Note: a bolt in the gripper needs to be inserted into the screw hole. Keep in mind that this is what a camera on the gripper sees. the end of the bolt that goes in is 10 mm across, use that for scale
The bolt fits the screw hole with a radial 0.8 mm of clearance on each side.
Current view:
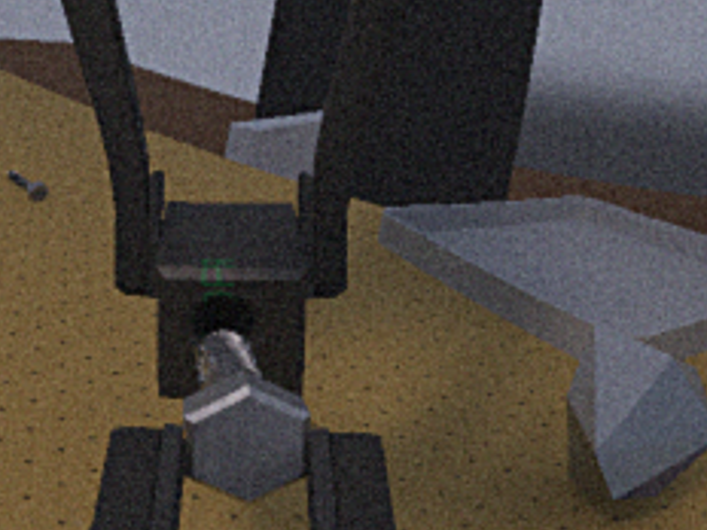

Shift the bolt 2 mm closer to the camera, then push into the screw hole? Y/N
No. Tilt the bolt's tail end 3° left and 16° farther from the camera, pivoting on its tip. Then make that move, and slide it straight in.

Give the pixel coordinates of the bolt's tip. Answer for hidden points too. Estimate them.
(223, 354)

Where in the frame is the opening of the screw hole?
(223, 327)

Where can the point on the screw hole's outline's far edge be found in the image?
(223, 351)

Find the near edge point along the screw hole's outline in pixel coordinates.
(223, 301)

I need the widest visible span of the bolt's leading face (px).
54 px

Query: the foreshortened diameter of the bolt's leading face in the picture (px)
47 px

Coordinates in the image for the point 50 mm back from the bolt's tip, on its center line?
(247, 445)

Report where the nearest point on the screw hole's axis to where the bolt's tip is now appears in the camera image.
(223, 343)

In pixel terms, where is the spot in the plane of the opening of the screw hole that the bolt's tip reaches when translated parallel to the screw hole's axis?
(223, 337)
